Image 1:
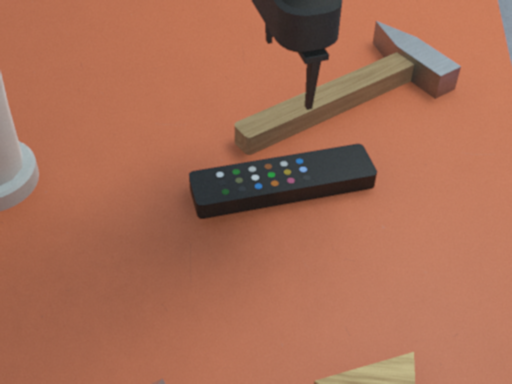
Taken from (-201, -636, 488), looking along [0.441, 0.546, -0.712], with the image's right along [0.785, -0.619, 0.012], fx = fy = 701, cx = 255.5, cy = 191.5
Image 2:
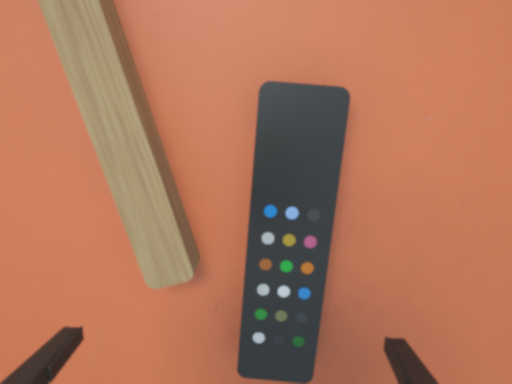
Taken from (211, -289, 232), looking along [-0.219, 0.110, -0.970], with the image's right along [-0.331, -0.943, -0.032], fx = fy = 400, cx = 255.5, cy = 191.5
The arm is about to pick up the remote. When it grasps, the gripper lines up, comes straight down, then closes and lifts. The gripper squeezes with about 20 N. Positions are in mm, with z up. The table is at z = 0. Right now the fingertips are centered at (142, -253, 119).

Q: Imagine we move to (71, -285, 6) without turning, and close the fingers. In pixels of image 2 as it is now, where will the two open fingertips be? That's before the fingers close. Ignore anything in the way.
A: (256, 309) and (413, 314)

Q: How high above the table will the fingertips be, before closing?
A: 6 mm

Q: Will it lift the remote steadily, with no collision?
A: No.

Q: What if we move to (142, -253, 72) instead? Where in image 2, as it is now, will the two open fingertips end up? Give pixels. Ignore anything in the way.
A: (131, 270) and (353, 277)

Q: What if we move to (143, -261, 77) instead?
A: (143, 269) and (374, 276)
